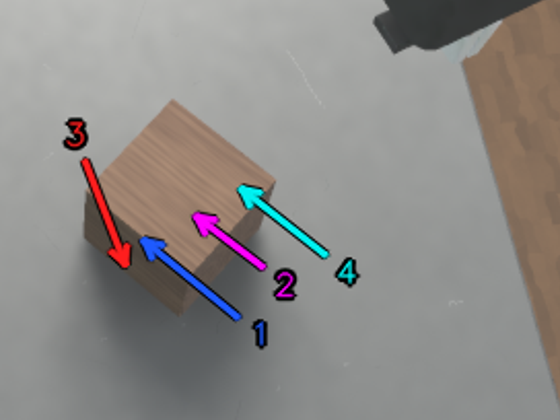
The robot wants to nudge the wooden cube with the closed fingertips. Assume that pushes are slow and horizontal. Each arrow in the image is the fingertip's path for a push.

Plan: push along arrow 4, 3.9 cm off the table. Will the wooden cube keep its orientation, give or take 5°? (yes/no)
no
